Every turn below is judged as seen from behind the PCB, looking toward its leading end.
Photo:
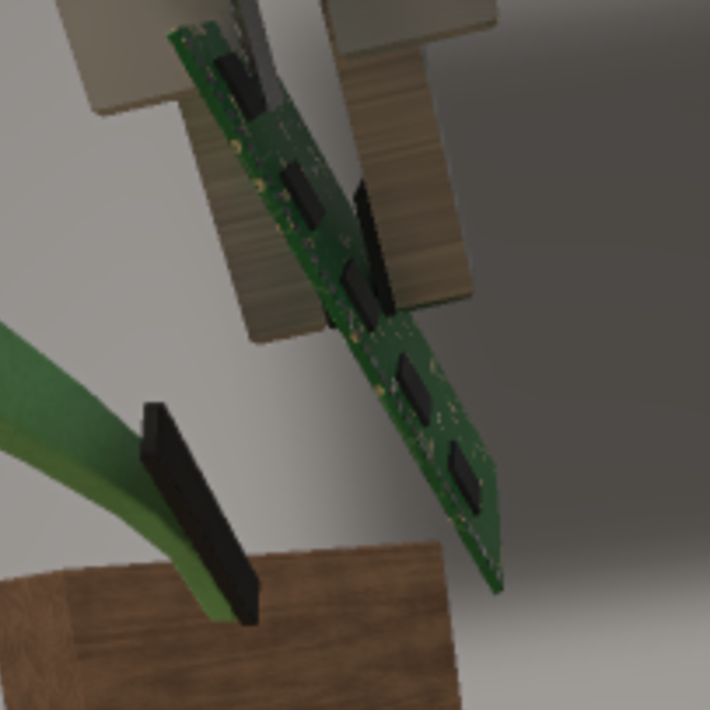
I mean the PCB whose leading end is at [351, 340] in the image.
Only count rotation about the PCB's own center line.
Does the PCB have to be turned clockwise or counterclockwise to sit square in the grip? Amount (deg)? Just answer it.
counterclockwise, 16 degrees
